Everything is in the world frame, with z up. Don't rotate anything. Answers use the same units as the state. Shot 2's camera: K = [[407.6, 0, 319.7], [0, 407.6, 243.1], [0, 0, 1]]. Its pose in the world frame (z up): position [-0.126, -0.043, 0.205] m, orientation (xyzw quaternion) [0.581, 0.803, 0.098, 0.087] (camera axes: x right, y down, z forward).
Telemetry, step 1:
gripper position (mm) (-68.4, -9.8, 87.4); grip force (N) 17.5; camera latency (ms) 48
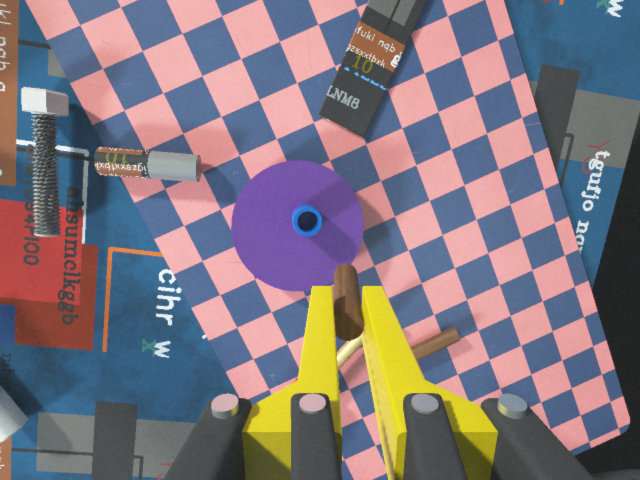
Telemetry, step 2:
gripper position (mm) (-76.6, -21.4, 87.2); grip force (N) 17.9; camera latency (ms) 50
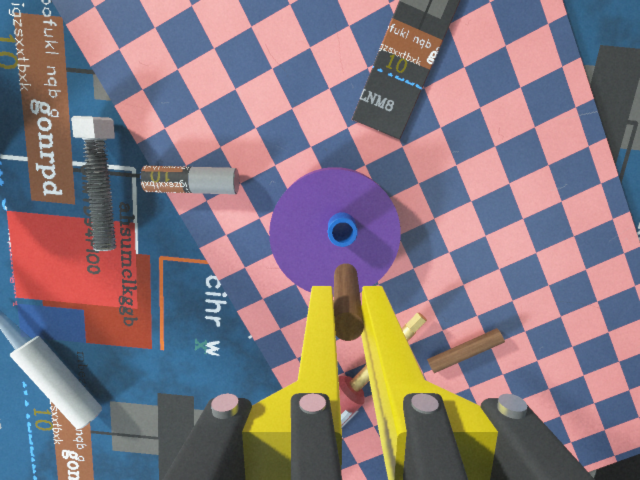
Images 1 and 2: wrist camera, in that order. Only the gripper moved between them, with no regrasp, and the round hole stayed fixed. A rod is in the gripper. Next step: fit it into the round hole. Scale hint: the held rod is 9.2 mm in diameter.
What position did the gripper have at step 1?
(-68.4, -9.8, 87.4)

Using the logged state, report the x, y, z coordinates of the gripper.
(-76.6, -21.4, 87.2)

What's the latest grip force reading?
17.9 N

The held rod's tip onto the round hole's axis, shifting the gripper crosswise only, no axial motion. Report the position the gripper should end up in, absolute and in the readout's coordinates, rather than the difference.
(-82.4, -23.3, 87.2)

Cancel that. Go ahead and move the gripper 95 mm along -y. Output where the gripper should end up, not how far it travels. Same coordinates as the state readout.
(-76.6, -116.4, 87.2)
